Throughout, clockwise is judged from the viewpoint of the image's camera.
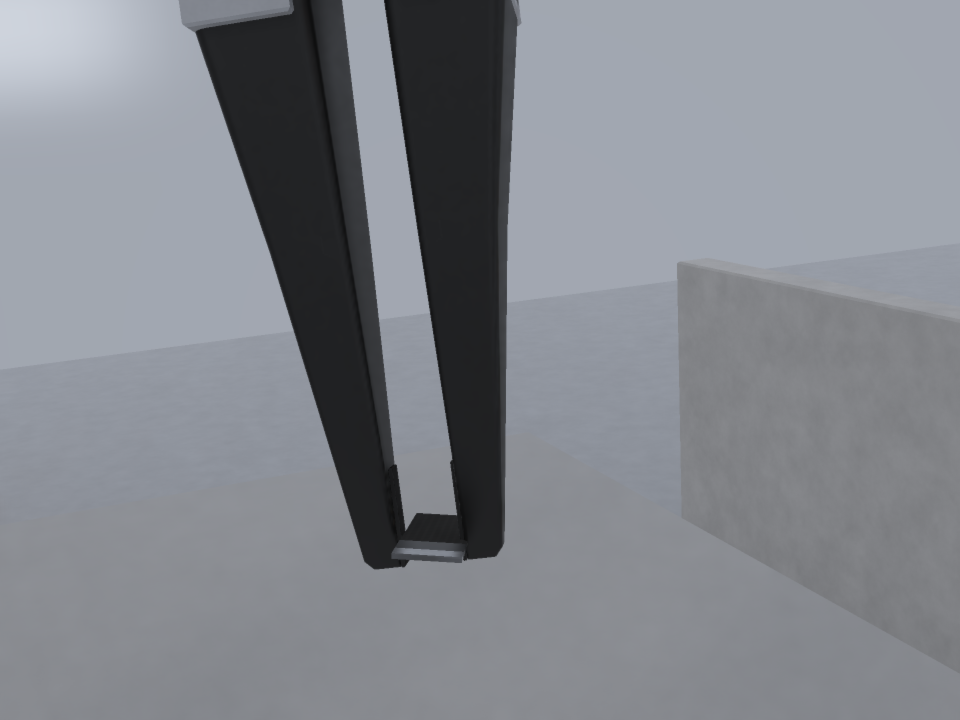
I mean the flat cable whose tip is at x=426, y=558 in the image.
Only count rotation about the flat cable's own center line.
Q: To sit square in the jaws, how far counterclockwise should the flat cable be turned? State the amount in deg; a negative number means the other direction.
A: +10
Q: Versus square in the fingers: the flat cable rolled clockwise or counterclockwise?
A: Clockwise
